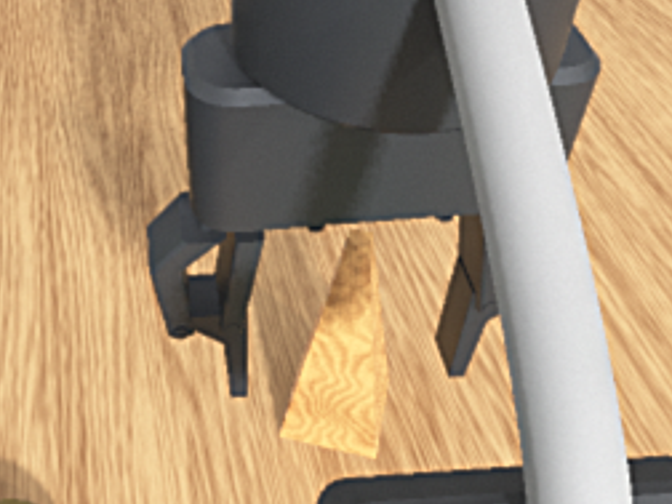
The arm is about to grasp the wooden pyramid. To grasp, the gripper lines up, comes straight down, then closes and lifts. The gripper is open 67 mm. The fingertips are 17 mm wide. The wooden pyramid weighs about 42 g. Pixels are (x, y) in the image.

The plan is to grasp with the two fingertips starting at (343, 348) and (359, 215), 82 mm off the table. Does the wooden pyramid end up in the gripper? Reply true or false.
true
